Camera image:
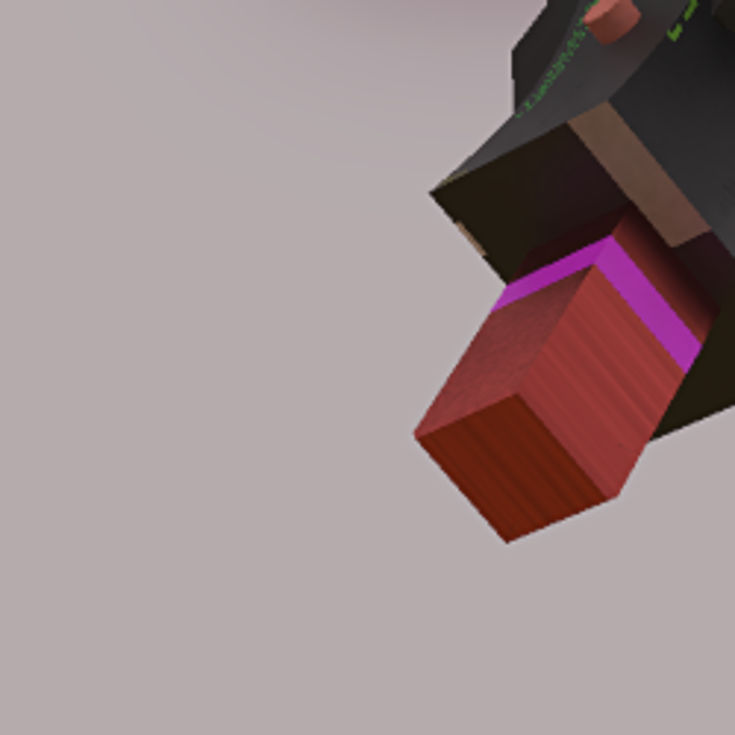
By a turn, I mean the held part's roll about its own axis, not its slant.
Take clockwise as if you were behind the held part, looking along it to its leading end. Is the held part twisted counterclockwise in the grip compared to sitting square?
Yes
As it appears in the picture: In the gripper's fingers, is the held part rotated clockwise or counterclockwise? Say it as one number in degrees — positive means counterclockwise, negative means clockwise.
-19
